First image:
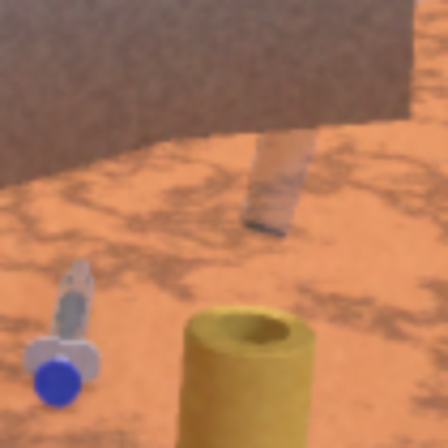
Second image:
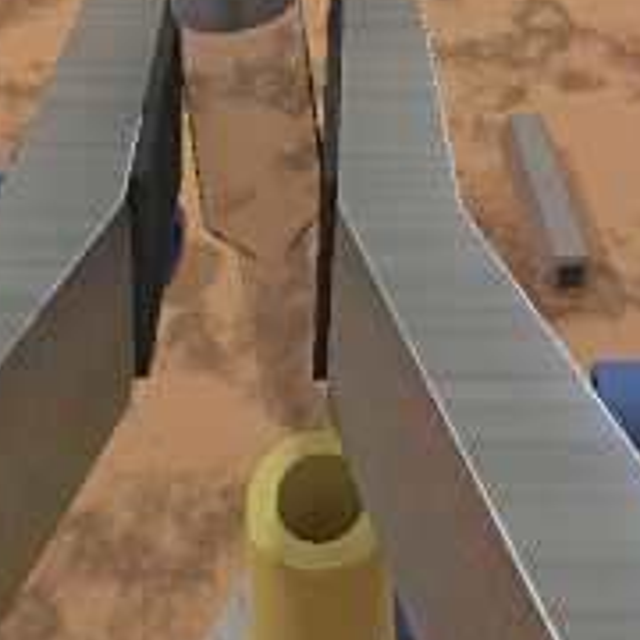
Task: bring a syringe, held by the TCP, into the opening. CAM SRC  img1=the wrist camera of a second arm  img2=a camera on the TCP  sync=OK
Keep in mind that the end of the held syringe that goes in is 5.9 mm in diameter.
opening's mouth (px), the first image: (250, 327)
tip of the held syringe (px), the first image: (263, 228)
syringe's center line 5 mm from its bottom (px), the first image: (276, 179)
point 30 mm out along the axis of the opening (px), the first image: (276, 26)
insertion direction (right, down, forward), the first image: [-0.05, 0.96, 0.28]
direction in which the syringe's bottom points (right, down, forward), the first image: [-0.24, 0.96, 0.14]
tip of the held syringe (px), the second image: (293, 404)
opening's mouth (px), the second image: (320, 496)
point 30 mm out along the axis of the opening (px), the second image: (315, 217)
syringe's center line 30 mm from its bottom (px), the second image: (247, 72)
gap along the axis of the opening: 0.0094 m
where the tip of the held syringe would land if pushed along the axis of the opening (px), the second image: (295, 487)
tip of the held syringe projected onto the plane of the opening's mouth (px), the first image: (255, 319)

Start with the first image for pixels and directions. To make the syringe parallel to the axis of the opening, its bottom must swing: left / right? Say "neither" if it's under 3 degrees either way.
right

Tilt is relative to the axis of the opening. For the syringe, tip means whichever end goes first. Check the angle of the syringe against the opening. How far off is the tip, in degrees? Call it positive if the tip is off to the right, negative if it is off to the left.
-10°

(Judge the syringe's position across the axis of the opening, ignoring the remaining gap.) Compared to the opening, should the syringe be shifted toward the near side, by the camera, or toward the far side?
Toward the near side, 2.4 mm.

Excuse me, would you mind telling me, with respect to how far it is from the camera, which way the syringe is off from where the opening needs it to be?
Too far from the camera

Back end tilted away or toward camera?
away

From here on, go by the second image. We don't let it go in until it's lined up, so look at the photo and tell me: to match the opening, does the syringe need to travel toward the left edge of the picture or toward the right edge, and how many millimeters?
Toward the right edge, 2.2 mm

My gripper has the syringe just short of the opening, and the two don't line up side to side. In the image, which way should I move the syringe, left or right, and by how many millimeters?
Right, 2.2 mm

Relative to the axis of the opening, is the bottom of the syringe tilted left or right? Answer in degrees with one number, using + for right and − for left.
+6
